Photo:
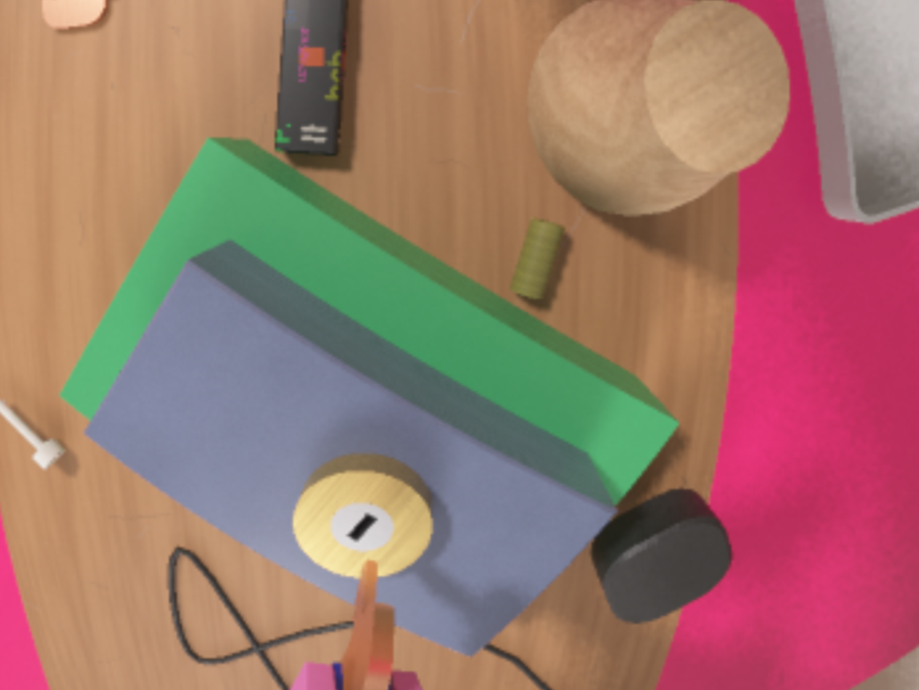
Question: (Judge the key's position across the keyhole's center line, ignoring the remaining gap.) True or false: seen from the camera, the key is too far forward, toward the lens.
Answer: False
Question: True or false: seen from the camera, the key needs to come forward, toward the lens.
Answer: True
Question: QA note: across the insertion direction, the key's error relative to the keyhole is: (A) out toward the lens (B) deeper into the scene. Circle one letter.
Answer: B
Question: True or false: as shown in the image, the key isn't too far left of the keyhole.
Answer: True
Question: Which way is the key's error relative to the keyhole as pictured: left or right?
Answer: Right
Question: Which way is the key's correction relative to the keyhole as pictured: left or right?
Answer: Left
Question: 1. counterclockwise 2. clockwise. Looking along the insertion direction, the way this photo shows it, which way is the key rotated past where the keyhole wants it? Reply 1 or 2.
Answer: 1
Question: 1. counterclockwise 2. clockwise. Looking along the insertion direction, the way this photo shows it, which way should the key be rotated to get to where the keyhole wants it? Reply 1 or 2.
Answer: 2
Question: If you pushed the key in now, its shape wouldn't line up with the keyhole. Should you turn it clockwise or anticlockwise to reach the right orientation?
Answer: Turn it clockwise.
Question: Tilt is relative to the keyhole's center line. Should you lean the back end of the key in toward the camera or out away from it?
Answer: away
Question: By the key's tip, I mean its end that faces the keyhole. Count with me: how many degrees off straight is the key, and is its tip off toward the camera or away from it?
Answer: 6 degrees, away from the camera.
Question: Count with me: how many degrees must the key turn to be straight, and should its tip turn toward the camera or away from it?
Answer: 6 degrees, toward the camera.
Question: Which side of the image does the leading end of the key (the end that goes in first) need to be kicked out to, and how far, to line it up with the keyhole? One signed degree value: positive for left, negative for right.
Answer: -2°
